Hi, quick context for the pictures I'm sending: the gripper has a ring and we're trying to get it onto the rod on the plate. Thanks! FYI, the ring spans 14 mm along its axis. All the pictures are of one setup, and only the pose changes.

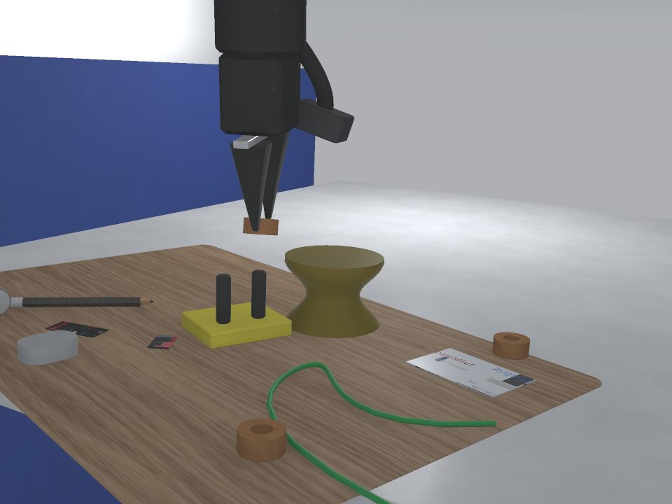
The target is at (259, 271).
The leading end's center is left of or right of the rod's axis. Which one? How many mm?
right, 0.5 mm

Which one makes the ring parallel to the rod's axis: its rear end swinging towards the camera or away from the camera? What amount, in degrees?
towards, 11°

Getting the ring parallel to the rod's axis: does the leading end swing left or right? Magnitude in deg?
right, 3°
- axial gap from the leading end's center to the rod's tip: 30.7 mm

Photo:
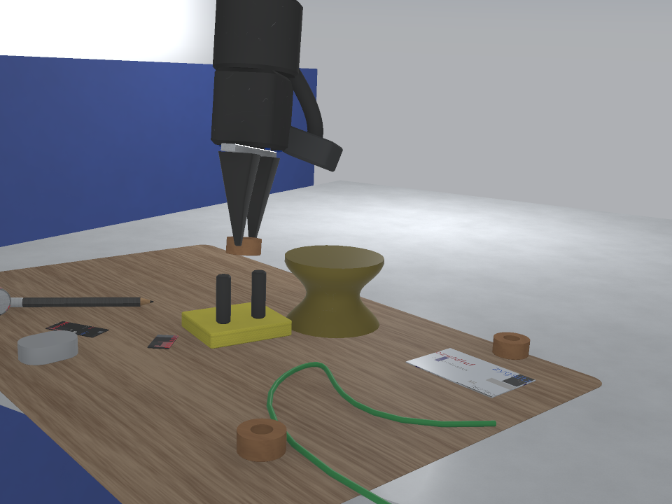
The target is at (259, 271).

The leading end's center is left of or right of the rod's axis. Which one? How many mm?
left, 13.7 mm

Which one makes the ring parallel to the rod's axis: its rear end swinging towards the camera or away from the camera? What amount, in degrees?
towards, 8°

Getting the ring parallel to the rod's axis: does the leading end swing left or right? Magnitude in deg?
right, 3°
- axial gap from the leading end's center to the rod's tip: 14.1 mm

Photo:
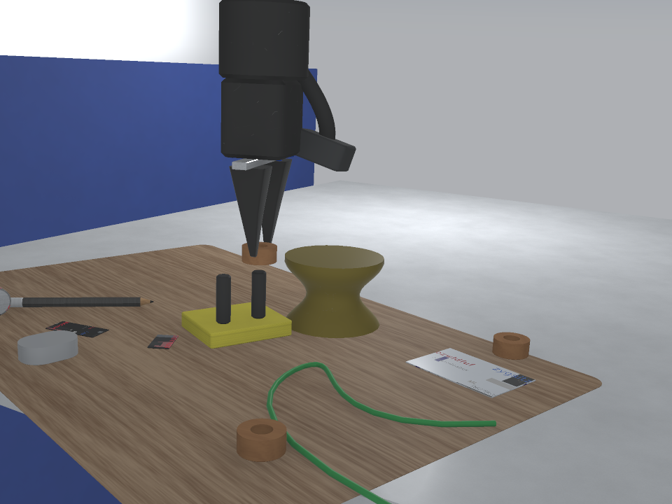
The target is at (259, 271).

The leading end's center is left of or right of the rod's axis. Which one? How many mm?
0.0 mm

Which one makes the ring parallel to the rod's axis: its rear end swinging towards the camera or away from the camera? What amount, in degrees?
0°

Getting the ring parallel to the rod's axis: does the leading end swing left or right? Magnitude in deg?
0°
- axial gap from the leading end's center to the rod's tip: 8.8 mm

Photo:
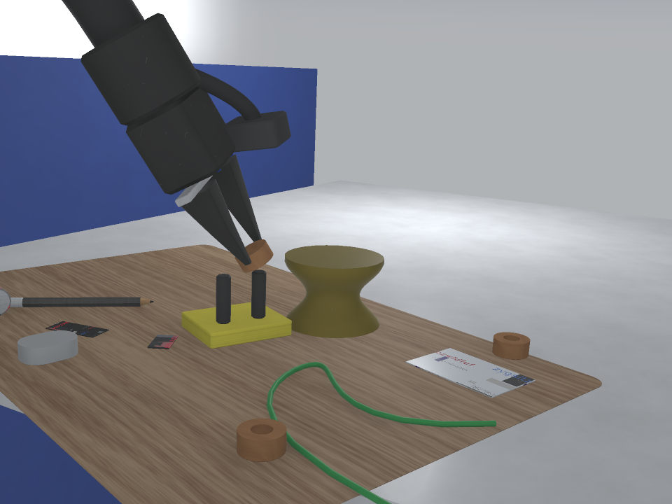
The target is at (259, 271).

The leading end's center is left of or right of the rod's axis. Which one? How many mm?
left, 0.8 mm

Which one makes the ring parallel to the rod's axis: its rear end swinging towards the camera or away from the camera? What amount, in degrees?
away, 6°

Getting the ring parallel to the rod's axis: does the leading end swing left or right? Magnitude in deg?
left, 31°
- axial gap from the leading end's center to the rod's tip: 8.3 mm
